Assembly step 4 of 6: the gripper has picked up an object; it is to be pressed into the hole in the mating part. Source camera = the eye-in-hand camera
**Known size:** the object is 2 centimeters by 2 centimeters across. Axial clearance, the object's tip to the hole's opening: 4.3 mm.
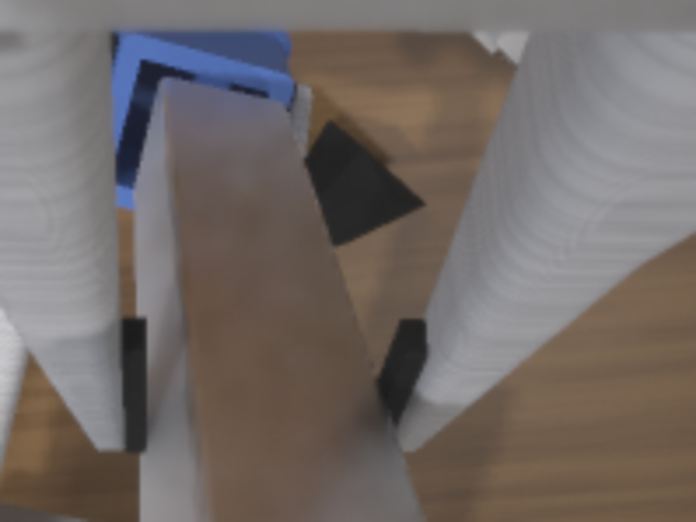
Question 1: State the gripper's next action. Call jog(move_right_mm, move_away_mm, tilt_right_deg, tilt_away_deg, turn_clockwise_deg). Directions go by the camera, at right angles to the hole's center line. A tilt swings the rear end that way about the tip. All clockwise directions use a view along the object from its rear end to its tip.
jog(-3.1, -1.0, -1, 0, 2)

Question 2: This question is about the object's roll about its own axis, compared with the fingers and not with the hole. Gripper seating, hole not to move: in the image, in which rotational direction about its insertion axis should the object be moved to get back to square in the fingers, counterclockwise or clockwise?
Counterclockwise

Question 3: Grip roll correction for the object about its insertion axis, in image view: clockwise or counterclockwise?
counterclockwise

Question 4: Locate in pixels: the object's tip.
(208,152)

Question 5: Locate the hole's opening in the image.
(187,138)

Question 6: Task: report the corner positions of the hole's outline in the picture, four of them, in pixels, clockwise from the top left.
(141,58), (270,92), (231,214), (108,183)

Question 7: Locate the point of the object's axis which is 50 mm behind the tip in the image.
(231,291)

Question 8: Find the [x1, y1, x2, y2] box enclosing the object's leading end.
[131, 75, 289, 224]

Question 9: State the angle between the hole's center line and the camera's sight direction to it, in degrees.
19°

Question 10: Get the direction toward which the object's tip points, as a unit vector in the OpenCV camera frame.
[-0.01, -0.53, 0.85]

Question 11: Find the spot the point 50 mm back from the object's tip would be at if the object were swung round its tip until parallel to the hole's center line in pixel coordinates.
(222,291)

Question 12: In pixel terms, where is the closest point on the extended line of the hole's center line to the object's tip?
(188,148)
